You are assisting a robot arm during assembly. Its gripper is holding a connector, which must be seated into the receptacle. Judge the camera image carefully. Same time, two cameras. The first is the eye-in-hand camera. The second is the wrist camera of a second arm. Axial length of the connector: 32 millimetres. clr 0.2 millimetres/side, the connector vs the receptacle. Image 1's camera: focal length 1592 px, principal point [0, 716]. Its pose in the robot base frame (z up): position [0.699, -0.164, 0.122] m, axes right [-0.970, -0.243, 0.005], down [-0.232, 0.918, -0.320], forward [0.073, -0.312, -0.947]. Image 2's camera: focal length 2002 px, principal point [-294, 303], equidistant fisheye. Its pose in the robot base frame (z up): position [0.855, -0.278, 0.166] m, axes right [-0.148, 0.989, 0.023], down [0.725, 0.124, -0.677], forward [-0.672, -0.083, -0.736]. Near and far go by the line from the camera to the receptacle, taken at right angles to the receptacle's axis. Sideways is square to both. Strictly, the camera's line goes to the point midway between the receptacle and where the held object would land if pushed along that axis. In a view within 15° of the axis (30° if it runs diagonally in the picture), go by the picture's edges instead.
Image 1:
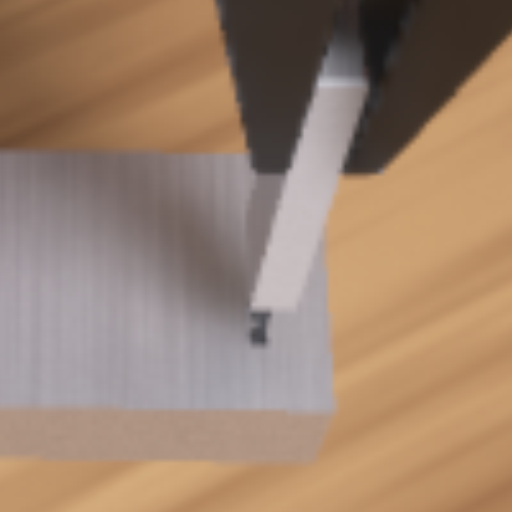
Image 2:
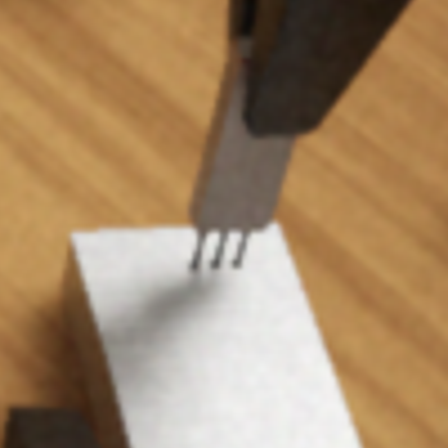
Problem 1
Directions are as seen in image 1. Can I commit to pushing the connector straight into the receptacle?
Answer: Yes. It's lined up and straight, so slide it straight in.
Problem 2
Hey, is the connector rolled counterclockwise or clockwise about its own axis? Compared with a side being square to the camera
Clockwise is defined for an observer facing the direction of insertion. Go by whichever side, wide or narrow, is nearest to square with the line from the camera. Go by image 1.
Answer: counterclockwise
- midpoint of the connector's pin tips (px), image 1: [256, 310]
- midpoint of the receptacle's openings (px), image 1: [257, 311]
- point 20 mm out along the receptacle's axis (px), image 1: [302, 151]
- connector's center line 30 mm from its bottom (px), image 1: [332, 46]
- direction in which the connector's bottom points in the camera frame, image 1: [-0.01, 0.32, 0.95]
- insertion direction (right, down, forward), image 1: [0.00, 0.32, 0.95]
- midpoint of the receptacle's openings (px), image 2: [215, 264]
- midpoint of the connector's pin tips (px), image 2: [215, 264]
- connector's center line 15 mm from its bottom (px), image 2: [243, 167]
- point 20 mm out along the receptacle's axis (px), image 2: [253, 133]
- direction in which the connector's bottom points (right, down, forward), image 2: [-0.02, 0.68, 0.73]
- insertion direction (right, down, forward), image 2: [-0.02, 0.68, 0.74]
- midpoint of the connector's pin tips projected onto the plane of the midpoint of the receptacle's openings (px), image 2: [215, 265]
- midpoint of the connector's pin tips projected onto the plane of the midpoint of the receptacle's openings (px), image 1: [256, 312]
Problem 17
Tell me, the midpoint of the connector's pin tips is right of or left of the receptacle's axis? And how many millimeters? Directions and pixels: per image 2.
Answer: right, 0.1 mm
